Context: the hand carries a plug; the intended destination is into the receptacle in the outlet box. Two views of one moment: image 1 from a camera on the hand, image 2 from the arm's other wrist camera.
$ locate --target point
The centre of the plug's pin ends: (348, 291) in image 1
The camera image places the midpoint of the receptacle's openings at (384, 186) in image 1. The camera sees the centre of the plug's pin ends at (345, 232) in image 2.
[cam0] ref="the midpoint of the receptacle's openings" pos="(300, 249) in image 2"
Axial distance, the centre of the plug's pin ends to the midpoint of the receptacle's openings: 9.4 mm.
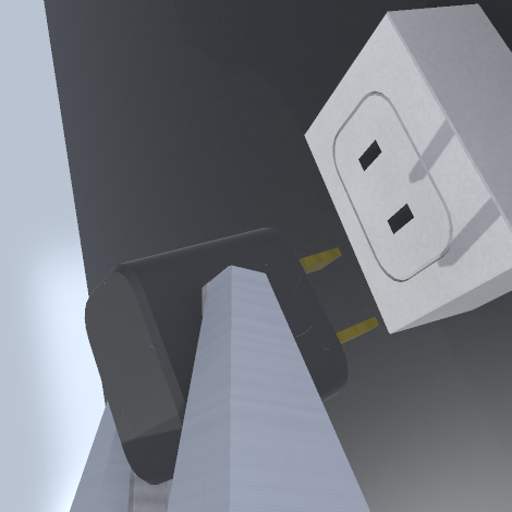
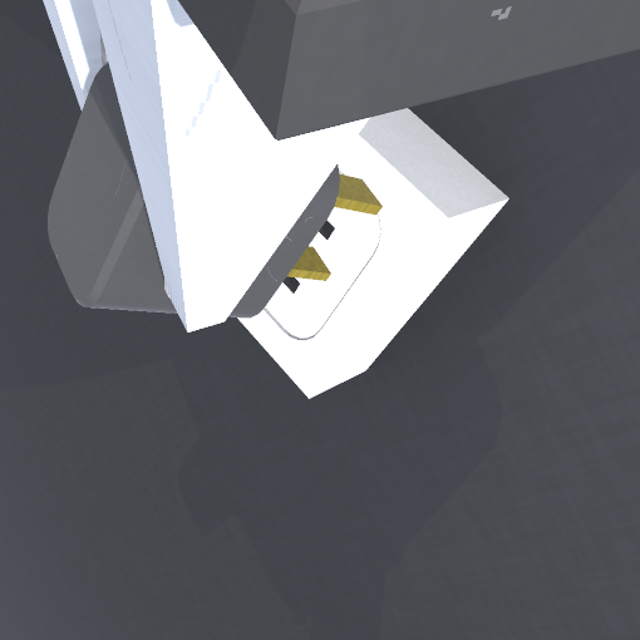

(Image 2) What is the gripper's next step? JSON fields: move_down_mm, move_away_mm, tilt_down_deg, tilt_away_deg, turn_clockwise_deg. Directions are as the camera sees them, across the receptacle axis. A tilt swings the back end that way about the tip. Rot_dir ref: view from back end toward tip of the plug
{"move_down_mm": 0.5, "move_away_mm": 17.1, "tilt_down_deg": 18, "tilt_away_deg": -4, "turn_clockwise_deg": 0}
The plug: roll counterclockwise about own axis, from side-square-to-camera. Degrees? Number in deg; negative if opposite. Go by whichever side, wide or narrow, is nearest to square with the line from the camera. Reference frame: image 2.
-33
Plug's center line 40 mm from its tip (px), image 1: (156, 363)
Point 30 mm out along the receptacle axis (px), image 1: (230, 217)
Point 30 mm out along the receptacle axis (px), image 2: (180, 285)
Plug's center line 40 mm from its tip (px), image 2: (122, 194)
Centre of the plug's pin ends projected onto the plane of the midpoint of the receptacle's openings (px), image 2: (379, 221)
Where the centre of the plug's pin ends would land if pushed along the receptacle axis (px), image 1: (392, 279)
